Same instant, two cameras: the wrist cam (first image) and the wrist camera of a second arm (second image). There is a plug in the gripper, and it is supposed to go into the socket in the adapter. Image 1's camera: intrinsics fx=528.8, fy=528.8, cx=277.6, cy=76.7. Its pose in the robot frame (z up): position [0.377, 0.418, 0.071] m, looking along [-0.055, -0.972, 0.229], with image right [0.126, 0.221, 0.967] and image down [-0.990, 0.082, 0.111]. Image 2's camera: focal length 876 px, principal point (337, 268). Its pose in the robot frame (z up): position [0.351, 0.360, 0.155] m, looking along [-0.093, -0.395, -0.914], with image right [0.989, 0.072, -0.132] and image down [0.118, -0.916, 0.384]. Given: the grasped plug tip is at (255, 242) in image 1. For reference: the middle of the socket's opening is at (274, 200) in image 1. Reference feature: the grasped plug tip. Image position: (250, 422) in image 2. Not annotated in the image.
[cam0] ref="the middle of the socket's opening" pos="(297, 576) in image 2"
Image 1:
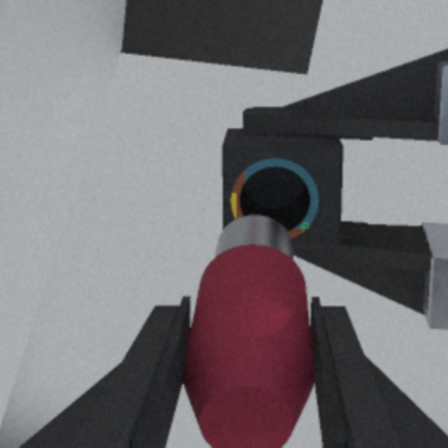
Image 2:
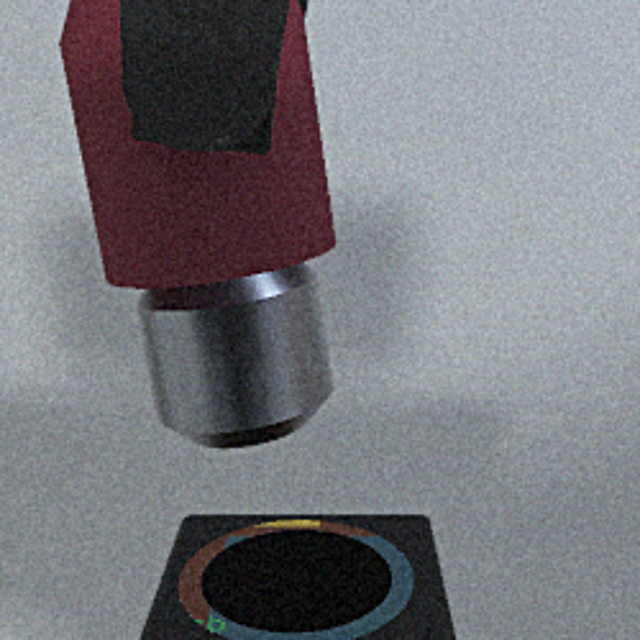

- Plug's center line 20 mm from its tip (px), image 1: (251, 315)
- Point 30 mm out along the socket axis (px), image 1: (276, 272)
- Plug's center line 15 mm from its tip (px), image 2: (220, 246)
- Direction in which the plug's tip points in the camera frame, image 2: [0.14, 0.97, 0.20]
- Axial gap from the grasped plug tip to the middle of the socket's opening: 11.7 mm
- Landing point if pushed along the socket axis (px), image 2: (253, 551)
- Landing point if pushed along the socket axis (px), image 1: (256, 217)
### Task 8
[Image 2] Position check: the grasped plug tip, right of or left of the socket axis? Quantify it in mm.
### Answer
3.6 mm left
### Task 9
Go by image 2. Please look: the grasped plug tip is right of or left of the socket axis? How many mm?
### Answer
3.6 mm left
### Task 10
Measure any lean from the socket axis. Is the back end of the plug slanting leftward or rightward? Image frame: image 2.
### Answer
It slants leftward.
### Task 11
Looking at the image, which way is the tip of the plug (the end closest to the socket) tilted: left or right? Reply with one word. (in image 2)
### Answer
right
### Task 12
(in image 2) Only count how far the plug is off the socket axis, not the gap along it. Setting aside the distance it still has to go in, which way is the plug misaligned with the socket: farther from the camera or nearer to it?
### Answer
Farther
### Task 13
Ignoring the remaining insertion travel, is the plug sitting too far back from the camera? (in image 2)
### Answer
Yes.
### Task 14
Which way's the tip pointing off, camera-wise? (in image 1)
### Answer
Toward the camera.
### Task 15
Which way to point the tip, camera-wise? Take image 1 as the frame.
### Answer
Away from the camera.
